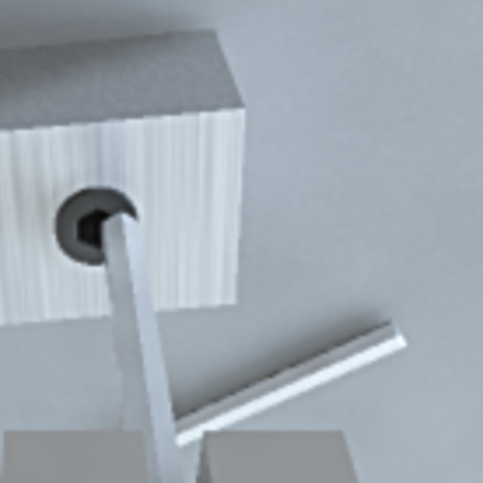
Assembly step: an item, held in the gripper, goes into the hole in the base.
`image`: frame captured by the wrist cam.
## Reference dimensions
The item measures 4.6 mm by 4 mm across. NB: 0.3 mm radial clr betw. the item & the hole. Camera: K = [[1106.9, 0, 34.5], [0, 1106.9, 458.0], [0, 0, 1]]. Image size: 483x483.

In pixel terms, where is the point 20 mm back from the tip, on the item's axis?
(132, 314)
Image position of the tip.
(120, 230)
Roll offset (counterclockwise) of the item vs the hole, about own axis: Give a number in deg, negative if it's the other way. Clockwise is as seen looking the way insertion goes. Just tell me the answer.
-5
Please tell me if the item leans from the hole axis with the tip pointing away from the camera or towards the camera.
away
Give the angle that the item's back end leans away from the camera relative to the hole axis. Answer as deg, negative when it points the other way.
-8
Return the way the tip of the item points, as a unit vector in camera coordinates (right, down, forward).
[0.01, -0.58, 0.81]
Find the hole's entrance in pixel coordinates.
(97, 229)
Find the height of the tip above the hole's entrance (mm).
2.2
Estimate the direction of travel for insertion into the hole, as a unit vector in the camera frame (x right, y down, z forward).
[-0.04, -0.68, 0.73]
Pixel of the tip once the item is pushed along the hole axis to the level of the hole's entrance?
(119, 220)
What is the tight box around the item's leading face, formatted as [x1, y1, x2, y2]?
[102, 212, 138, 247]
